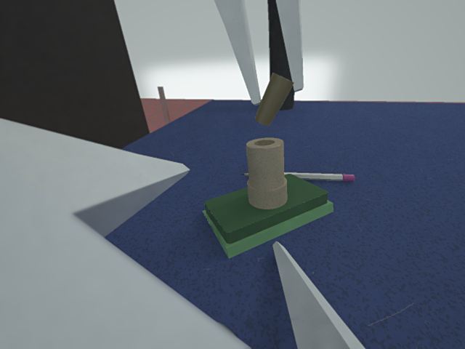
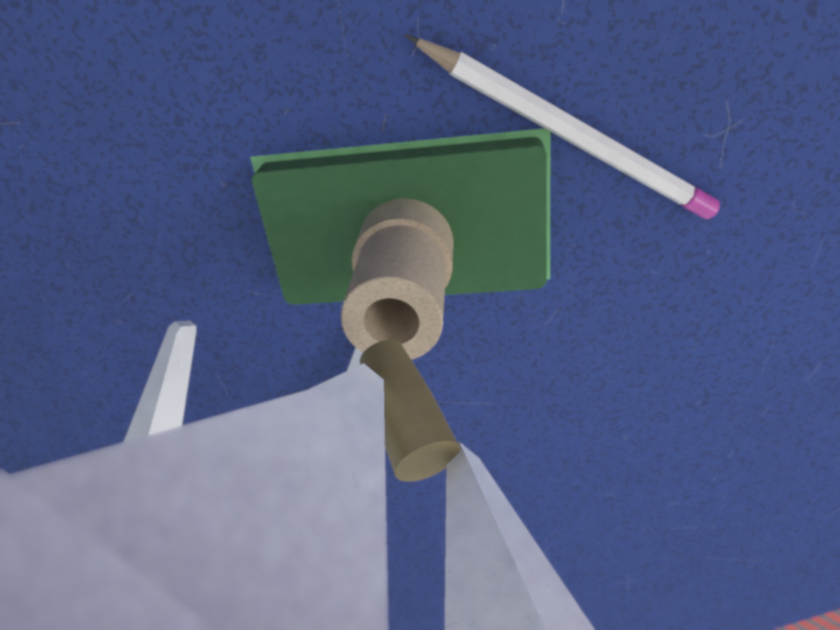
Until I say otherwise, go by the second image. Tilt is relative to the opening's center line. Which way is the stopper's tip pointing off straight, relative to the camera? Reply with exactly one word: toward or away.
toward

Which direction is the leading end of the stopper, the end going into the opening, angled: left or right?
left

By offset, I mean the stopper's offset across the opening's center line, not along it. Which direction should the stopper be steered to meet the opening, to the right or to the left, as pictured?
It should be steered to the right.

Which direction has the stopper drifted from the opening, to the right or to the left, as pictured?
It has drifted to the left.

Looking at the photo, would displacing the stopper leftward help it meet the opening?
No
